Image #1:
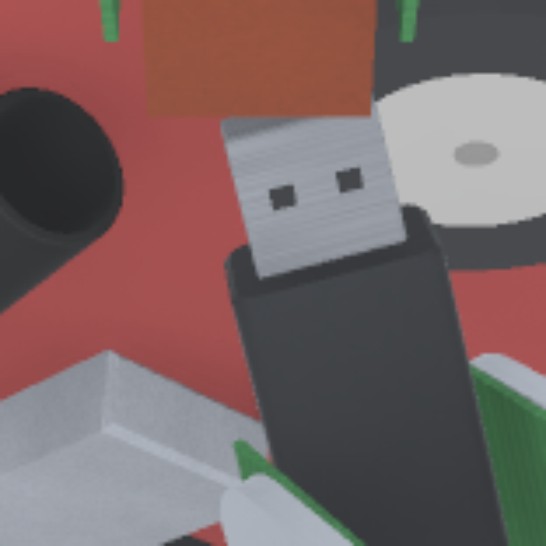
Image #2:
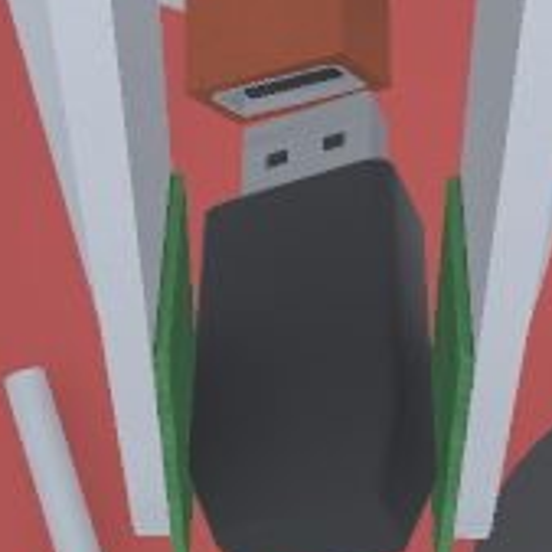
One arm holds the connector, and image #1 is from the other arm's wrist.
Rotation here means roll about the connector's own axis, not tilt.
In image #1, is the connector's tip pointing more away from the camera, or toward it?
toward
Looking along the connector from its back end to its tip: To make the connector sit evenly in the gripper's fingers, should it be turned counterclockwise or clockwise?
clockwise
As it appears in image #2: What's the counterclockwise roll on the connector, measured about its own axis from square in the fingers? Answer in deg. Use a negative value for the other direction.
23
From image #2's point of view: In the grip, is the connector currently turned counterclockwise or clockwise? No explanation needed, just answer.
counterclockwise
